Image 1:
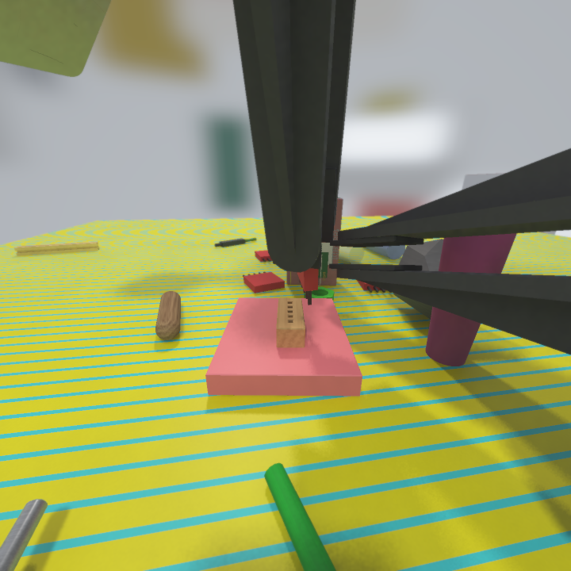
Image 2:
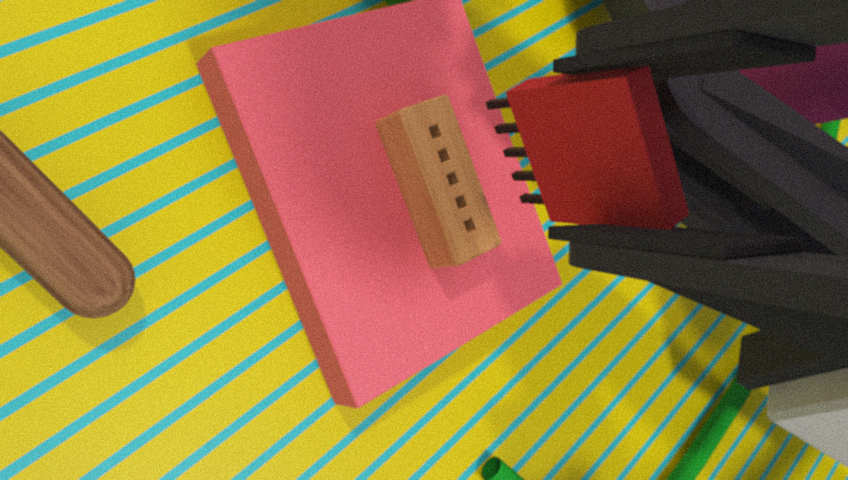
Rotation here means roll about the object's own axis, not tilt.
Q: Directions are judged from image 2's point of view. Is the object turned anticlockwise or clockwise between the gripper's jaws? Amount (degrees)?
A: 27° anticlockwise
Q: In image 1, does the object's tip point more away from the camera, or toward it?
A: Away
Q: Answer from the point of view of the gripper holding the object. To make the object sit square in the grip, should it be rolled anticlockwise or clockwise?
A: Clockwise
